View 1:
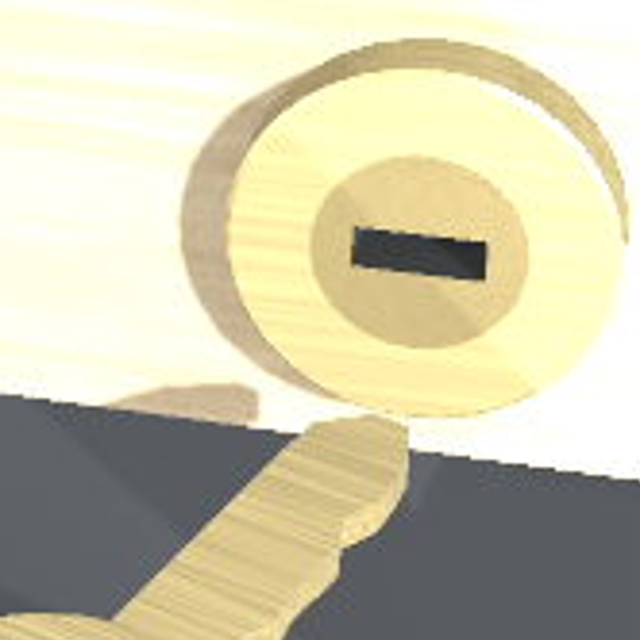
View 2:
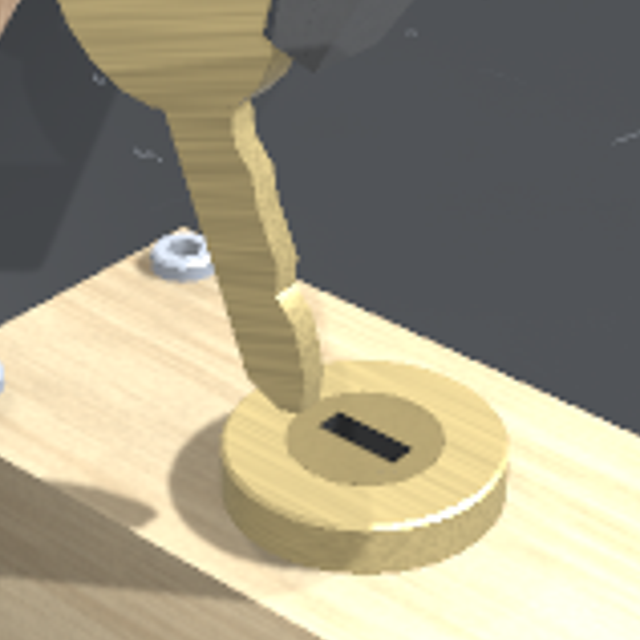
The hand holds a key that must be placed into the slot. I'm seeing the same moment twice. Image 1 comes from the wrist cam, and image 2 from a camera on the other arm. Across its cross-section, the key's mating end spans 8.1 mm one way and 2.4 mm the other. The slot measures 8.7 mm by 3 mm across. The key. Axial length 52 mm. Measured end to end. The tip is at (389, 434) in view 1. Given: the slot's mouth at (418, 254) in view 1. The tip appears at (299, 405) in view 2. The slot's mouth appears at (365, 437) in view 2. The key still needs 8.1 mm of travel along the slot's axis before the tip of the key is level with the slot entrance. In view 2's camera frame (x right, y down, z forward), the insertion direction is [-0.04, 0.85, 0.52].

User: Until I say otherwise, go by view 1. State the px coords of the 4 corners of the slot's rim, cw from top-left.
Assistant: (353, 226), (488, 242), (484, 282), (350, 265)
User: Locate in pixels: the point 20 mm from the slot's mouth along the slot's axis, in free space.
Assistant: (371, 418)
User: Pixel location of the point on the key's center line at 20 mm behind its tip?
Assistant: (230, 599)
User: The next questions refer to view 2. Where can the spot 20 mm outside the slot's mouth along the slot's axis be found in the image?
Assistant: (369, 243)
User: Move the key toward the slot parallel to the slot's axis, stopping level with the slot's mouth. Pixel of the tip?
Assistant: (299, 483)
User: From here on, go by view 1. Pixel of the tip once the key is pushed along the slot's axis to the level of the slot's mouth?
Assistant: (407, 369)
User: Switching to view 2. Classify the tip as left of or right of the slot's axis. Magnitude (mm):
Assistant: Left, 5.7 mm
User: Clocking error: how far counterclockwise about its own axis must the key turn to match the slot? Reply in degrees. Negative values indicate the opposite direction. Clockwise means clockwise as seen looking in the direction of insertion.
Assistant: 0
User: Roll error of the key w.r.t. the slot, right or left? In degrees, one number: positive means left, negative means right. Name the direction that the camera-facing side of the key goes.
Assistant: 0
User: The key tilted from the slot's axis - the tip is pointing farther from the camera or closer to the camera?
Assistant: Closer
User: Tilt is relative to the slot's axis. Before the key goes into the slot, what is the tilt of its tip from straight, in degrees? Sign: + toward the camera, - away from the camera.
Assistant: +11°
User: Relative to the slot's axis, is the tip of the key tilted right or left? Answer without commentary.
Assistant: Right
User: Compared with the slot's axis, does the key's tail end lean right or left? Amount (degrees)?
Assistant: Left, 16°
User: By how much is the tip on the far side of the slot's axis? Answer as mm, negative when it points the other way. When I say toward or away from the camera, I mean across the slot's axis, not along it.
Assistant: -6.7
